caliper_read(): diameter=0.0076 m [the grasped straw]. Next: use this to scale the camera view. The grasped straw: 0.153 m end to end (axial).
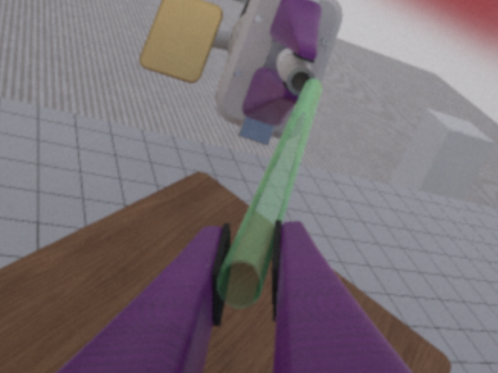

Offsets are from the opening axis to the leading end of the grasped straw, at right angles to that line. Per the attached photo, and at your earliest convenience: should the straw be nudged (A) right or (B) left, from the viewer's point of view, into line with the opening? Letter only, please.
B
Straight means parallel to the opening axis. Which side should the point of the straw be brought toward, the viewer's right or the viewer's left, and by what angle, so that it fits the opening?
The viewer's left, 12°
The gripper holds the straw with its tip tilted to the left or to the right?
The tip is tilted to the right.
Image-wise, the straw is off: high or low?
High
